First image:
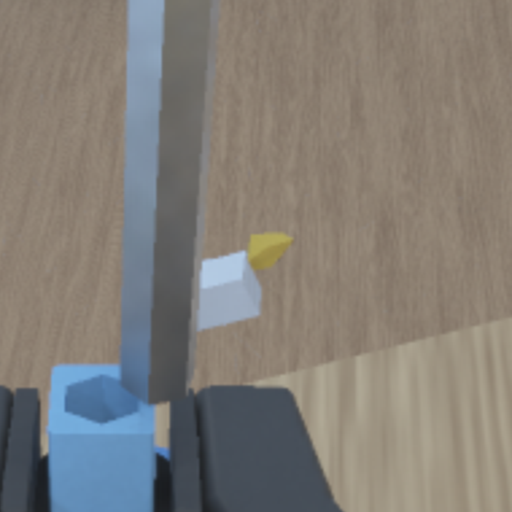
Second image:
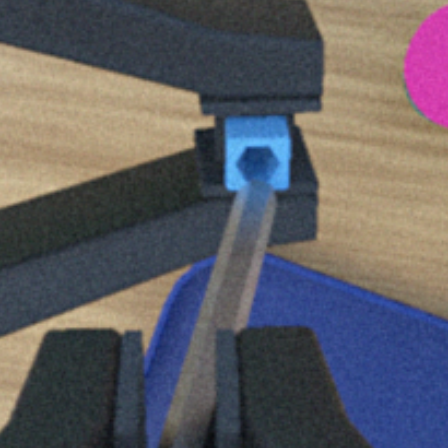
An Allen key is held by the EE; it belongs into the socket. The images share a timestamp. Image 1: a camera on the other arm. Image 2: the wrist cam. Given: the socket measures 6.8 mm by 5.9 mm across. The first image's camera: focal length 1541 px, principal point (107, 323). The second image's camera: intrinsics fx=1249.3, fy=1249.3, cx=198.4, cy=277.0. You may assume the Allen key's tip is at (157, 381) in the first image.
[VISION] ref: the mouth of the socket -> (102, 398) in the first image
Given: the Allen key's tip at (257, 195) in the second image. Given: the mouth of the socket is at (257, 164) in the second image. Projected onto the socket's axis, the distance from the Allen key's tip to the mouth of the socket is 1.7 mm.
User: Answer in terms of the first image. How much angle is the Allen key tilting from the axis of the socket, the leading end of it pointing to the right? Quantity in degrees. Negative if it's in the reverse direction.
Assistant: -1
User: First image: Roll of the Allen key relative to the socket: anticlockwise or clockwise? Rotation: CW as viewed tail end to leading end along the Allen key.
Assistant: Clockwise
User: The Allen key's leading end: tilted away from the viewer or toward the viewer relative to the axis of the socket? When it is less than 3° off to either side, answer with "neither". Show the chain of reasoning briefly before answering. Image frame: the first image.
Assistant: Leading end at (157, 381)
30 mm back along its center line: (172, 58)
If it were straight, that would be at (162, 22)
The difference has a component of 30.4 px toward the viewer
At about 5.88 px/mm, that's 30.4 / 5.88 = 5.2 mm
Its tail end leans asin(5.2 / 30) = 10° that way, so its leading end points away from the viewer
Answer: Away
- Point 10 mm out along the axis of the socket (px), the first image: (101, 291)
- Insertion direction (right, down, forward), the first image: [0.00, 0.84, 0.55]
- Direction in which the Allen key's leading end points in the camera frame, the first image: [-0.01, 0.73, 0.68]
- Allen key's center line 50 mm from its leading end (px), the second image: (202, 391)
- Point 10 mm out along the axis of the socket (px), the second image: (261, 193)
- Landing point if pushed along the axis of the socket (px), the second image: (257, 190)
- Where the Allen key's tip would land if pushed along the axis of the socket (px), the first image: (156, 399)
